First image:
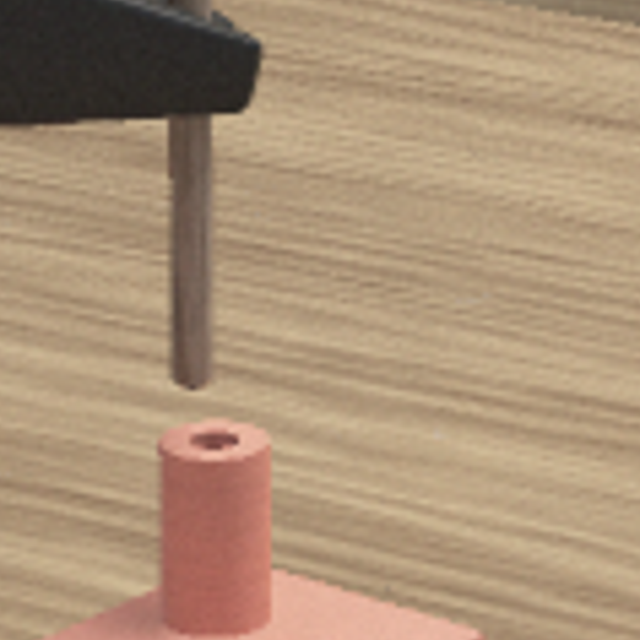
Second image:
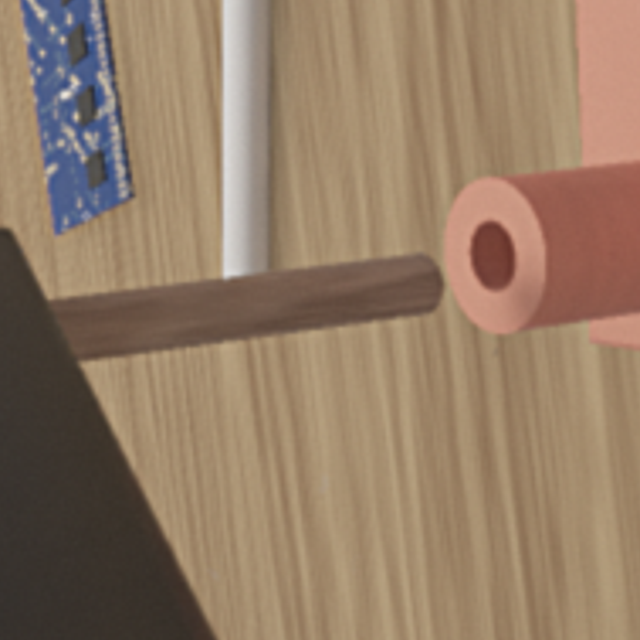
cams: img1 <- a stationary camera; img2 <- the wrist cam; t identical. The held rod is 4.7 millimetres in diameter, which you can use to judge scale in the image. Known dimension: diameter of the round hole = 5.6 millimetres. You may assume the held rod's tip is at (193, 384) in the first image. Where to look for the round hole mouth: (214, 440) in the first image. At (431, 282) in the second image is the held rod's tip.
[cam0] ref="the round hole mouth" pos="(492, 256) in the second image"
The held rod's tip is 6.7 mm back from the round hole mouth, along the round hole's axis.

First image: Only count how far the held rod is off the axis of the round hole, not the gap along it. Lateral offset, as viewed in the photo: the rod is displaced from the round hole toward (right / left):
Left

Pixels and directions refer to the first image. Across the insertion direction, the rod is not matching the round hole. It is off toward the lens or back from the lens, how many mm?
Toward the lens, 0.8 mm.

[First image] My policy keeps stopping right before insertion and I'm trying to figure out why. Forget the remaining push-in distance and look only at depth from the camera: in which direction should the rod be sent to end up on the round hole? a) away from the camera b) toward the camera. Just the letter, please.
a

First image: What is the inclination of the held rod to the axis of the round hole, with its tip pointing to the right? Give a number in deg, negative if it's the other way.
0
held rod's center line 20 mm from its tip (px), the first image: (191, 207)
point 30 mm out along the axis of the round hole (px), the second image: (128, 304)
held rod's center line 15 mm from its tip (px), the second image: (247, 306)
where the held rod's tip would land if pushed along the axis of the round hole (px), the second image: (510, 271)
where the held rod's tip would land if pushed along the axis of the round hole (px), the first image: (194, 443)

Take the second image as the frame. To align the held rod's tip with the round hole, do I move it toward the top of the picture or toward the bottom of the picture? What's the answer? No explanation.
up

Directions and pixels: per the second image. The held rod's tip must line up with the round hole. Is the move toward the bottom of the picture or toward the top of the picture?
up
